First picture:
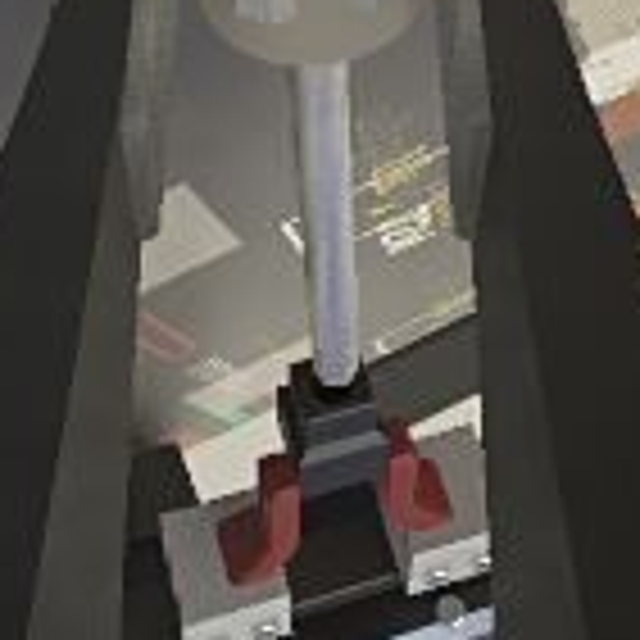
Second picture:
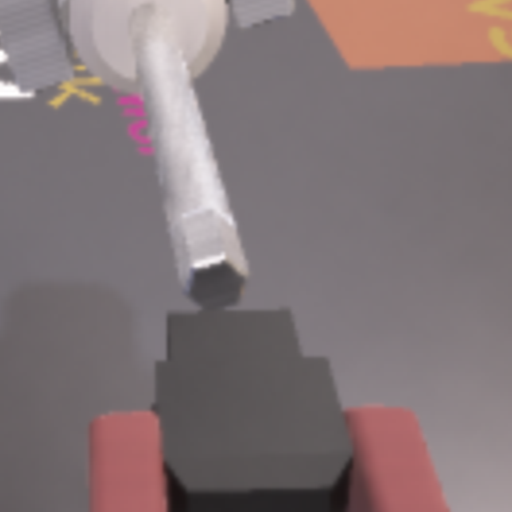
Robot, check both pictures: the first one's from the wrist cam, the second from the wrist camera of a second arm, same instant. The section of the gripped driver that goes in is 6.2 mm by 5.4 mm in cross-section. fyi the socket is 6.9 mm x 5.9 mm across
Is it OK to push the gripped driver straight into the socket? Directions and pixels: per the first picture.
Not yet. Swing the gripped driver's tail end 3° right, pivoting on its tip. Roll it 16° counterclockwise, as seen from its tail end. Shift the gripped driver 2 mm away from the camera. Then slide it straight in.
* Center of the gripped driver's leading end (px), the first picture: (335, 368)
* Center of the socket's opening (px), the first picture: (332, 382)
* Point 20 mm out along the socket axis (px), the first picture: (334, 314)
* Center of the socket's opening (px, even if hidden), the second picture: (226, 355)
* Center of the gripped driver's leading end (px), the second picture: (216, 286)
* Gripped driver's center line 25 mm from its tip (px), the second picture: (188, 175)
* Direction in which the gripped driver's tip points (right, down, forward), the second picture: [0.08, 0.55, -0.83]
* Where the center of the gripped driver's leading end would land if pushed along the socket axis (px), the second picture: (225, 336)
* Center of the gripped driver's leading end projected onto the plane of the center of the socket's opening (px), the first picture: (334, 395)
